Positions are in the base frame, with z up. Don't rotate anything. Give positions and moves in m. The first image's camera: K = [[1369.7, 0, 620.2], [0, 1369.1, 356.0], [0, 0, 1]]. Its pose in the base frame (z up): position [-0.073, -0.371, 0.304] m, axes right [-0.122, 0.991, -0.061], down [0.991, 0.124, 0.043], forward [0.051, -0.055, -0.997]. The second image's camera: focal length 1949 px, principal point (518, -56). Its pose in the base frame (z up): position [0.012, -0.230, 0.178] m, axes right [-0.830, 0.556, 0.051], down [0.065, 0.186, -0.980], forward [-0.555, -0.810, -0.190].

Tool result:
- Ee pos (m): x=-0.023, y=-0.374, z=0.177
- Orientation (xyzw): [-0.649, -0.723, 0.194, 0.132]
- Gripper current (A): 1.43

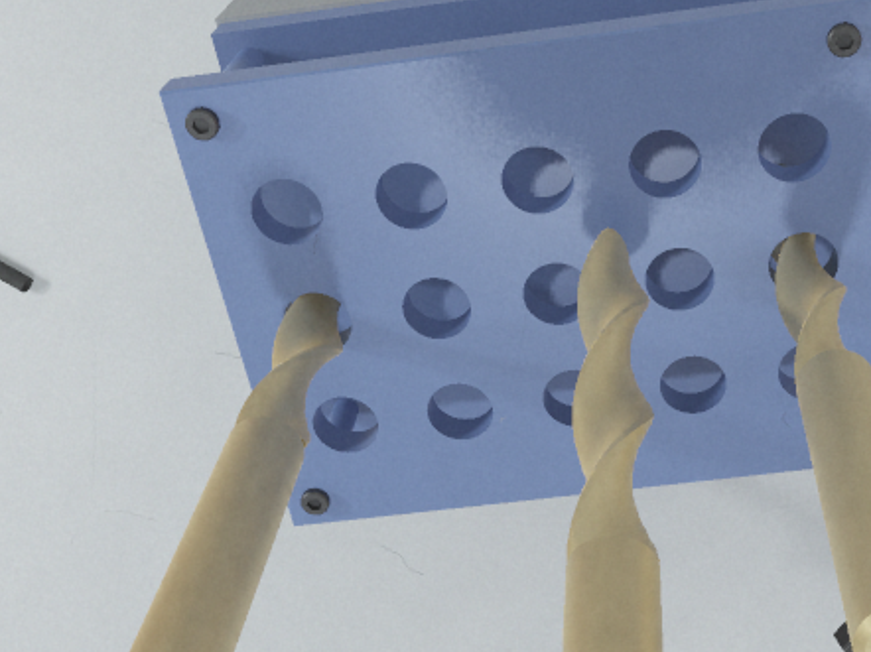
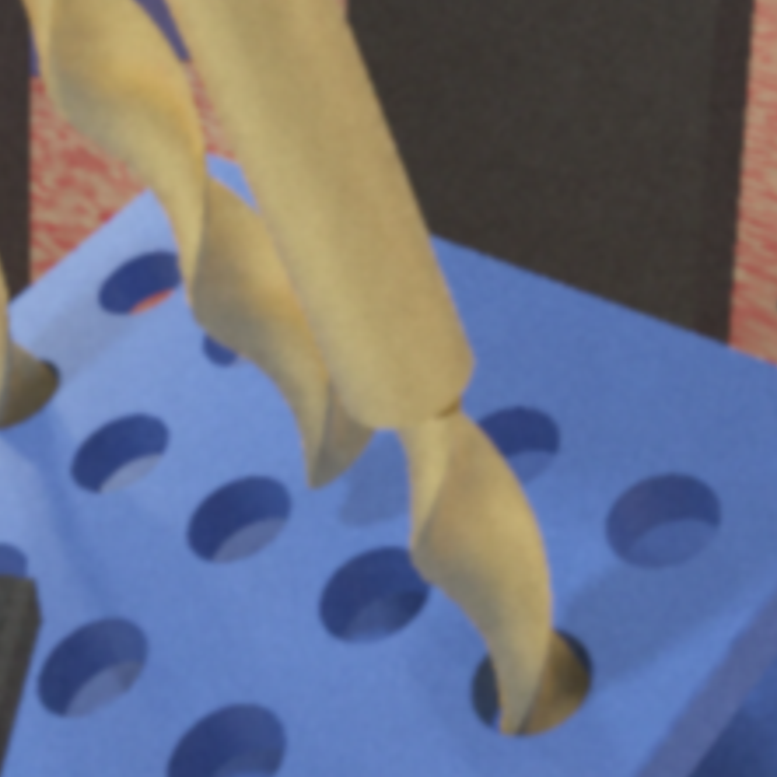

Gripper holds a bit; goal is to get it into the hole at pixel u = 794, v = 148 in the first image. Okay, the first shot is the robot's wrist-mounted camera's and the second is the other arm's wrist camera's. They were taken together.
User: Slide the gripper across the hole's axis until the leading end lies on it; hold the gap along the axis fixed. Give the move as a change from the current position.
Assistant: x=-0.017, y=0.026, z=0.005
